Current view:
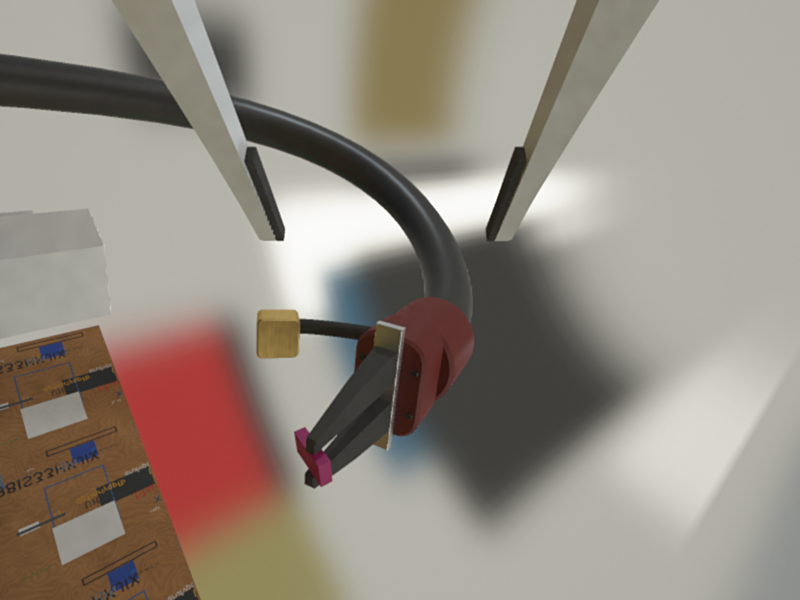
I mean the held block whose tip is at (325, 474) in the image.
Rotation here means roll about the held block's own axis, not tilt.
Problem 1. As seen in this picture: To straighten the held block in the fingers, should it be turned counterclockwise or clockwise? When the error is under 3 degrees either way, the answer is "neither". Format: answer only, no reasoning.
Clockwise
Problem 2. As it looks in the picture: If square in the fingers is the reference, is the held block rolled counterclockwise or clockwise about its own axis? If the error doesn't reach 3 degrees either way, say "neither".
Counterclockwise
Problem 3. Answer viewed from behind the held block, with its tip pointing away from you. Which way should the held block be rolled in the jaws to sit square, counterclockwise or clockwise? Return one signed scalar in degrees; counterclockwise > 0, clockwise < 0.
9
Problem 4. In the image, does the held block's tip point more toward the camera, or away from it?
Toward
